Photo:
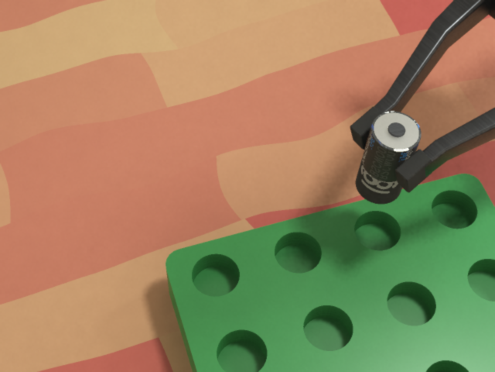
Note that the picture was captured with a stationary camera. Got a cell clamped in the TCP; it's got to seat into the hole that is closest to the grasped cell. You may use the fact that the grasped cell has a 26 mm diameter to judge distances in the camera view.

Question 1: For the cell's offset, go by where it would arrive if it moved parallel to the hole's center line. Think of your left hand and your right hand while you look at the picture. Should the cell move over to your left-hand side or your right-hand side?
It should move over to the right-hand side.

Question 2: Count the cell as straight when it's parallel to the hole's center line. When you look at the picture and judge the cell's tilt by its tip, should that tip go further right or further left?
The tip should go further right.

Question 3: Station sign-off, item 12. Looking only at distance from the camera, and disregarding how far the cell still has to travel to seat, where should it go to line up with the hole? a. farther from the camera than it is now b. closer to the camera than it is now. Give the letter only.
b

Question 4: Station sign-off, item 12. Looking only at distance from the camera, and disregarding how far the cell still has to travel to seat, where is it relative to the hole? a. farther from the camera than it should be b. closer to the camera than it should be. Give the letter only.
a

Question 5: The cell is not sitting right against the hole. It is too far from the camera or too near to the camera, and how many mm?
Too far from the camera, by 3 mm.
